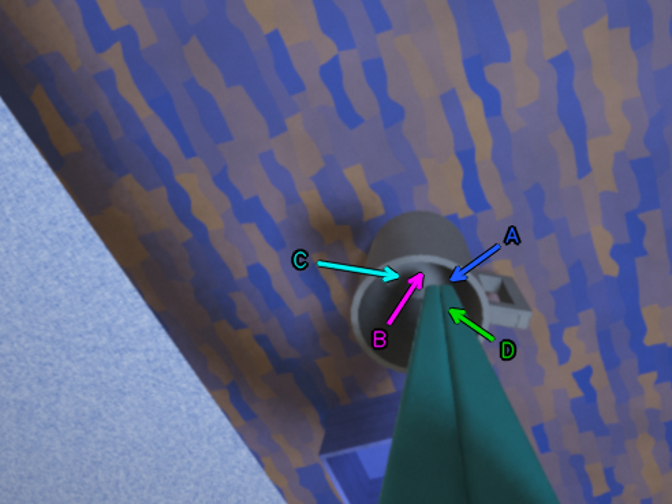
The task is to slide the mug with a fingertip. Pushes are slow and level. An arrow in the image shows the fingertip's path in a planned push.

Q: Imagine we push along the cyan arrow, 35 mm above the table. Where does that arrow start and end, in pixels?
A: From (319, 263) to (396, 276)

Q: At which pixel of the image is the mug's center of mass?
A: (429, 279)

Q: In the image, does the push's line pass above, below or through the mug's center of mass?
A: Through it

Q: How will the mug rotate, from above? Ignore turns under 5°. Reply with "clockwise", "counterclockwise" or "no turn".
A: no turn
